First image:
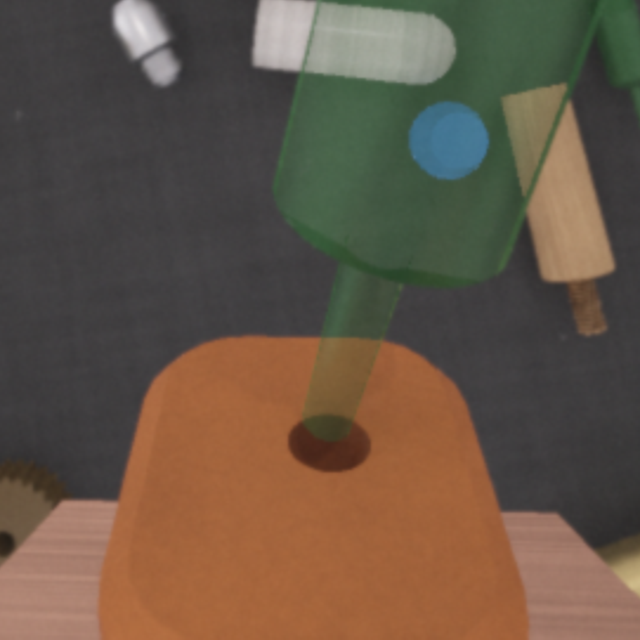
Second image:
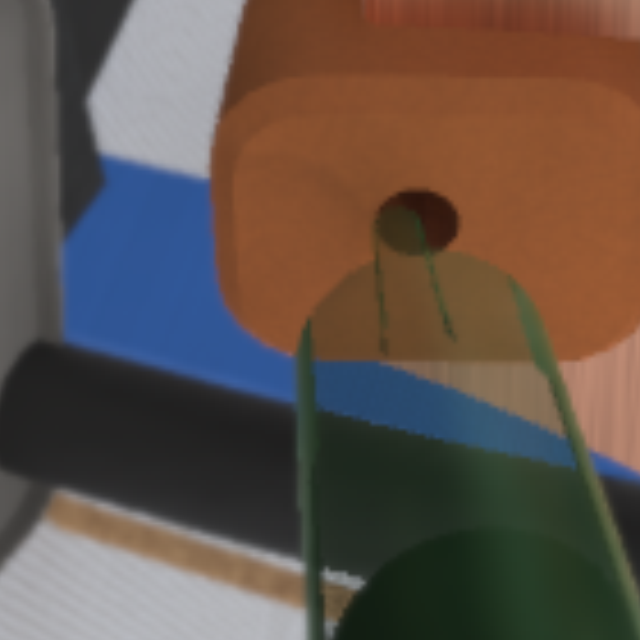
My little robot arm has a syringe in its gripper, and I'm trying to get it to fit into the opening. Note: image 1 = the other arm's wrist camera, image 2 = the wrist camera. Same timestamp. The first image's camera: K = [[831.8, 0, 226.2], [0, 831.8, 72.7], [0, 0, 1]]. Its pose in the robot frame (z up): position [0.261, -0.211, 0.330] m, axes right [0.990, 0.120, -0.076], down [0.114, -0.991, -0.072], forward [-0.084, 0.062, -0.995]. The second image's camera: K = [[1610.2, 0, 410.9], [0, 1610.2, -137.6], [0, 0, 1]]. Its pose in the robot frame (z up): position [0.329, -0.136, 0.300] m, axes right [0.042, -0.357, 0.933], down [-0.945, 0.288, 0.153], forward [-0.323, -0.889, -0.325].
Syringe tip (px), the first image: (325, 421)
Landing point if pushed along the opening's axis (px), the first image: (325, 428)

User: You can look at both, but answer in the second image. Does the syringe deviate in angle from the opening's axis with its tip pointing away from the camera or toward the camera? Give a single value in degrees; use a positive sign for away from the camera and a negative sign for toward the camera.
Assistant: 13

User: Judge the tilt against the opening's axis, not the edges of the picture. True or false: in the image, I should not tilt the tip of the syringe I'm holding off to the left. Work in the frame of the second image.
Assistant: True

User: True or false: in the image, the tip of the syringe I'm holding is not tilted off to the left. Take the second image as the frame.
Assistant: False
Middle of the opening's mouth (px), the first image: (329, 442)
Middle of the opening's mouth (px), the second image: (417, 223)
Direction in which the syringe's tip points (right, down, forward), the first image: [-0.18, 0.90, 0.39]
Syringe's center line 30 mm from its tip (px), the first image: (436, 56)
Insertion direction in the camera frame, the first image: [0.03, 0.96, 0.27]
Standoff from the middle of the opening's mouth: 1 mm
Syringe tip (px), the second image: (396, 229)
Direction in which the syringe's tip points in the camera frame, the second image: [-0.10, -0.22, 0.97]
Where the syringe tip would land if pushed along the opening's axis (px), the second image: (396, 225)

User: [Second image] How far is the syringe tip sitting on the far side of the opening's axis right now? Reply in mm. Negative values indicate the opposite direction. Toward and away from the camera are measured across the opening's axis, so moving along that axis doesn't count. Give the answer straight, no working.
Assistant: 0
